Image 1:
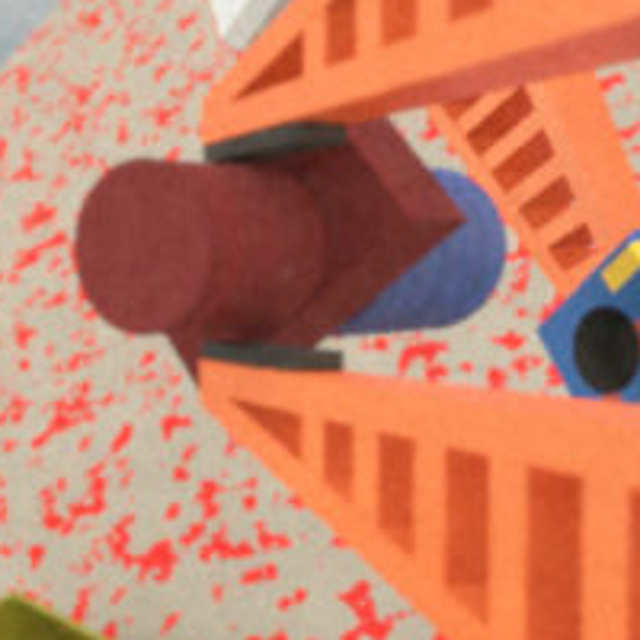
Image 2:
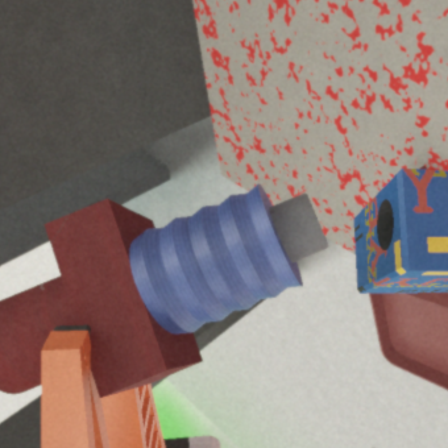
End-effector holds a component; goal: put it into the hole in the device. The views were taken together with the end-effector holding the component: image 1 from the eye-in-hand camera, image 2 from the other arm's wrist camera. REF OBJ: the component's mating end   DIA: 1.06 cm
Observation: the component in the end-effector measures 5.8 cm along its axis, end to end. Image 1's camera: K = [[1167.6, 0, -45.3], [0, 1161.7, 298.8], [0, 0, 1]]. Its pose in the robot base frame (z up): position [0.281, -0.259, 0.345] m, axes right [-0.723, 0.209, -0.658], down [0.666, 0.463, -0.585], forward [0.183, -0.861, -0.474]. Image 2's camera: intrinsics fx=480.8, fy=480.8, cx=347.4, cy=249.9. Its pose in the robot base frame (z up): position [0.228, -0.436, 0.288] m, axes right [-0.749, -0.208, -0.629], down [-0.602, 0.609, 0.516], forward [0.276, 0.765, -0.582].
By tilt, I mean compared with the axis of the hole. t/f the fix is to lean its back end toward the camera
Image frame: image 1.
false
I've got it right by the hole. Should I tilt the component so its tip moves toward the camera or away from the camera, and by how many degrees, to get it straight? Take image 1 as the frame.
Tip toward the camera, 26°
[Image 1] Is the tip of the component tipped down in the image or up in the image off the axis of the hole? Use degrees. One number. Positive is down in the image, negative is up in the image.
-1
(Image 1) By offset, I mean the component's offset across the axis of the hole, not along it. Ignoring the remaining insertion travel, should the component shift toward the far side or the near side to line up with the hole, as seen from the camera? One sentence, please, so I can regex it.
It should shift toward the near side.
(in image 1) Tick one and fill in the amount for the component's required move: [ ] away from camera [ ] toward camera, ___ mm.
Toward camera, 6 mm
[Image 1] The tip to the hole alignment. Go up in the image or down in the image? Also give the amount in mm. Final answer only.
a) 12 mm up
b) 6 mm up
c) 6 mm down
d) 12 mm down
d
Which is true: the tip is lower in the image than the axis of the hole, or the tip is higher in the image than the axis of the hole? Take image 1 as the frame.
Higher
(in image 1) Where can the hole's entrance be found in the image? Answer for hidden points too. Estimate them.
(605, 350)
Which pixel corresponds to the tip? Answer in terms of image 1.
(453, 249)
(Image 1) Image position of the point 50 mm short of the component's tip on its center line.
(196, 247)
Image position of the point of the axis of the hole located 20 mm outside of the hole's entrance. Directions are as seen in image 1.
(463, 351)
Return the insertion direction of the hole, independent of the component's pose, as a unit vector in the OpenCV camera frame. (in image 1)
[0.97, 0.00, 0.24]
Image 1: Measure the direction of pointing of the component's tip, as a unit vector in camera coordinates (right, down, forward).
[0.76, -0.02, 0.64]
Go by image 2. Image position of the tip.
(318, 220)
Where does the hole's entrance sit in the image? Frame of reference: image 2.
(384, 224)
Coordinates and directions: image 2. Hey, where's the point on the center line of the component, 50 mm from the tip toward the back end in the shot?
(52, 330)
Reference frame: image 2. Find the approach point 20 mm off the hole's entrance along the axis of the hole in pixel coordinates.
(291, 222)
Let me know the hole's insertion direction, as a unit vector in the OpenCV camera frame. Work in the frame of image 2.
[0.97, 0.01, 0.25]
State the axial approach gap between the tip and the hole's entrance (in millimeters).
17 mm
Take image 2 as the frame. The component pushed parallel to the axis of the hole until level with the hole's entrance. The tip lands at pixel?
(409, 222)
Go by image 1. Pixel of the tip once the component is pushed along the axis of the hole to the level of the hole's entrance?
(571, 250)
